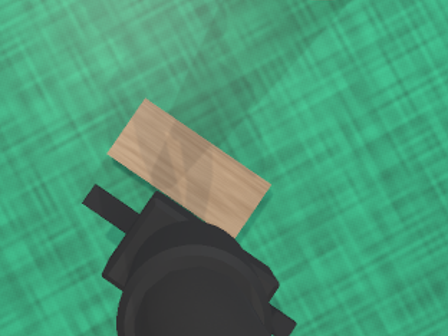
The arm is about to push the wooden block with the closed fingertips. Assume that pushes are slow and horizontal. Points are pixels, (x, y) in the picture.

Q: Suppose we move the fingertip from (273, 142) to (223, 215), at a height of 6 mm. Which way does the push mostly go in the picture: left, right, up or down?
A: down

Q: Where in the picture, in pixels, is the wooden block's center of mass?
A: (188, 167)

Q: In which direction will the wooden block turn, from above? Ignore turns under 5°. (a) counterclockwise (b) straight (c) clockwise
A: c
